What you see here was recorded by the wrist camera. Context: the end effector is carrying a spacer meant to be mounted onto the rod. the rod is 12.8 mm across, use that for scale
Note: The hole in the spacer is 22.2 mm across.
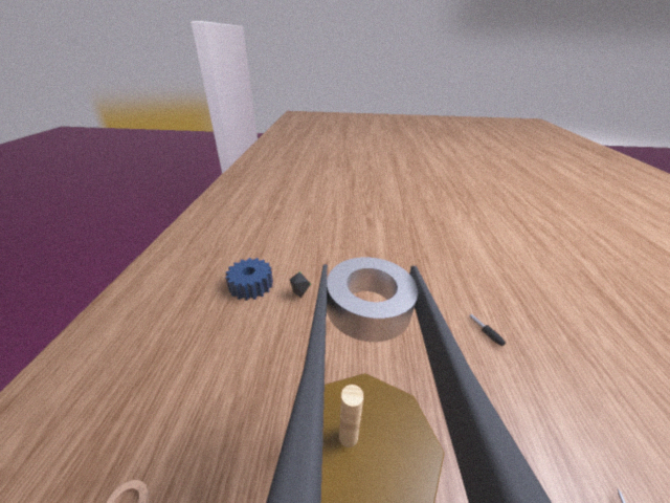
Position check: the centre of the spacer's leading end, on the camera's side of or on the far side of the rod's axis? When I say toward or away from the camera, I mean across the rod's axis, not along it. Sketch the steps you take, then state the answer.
Leading end at (368, 307), rod at (352, 395)
Gap along the axis ≈ 67.9 mm
Pushed straight on, it lands at (358, 388)
Its miss has a component of 7.2 px away from the camera
Scale that way ≈ 1.62 px/mm
Offset = 7.2 / 1.62 = 4.4 mm
Answer: Far side
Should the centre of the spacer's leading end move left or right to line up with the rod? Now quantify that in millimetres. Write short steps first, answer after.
Leading end at (368, 307), rod at (352, 395)
Gap along the axis ≈ 67.9 mm
Pushed straight on, it lands at (358, 388)
Its miss has a component of 5.7 px right
Scale that way ≈ 1.71 px/mm
Offset = 5.7 / 1.71 = 3.3 mm
Answer: Left, 3.3 mm
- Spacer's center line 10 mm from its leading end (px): (370, 291)
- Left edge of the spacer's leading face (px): (326, 301)
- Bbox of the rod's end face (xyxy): [341, 384, 363, 406]
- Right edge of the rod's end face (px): (363, 396)
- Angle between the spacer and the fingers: 91 degrees
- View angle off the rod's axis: 29 degrees
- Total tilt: 2 degrees
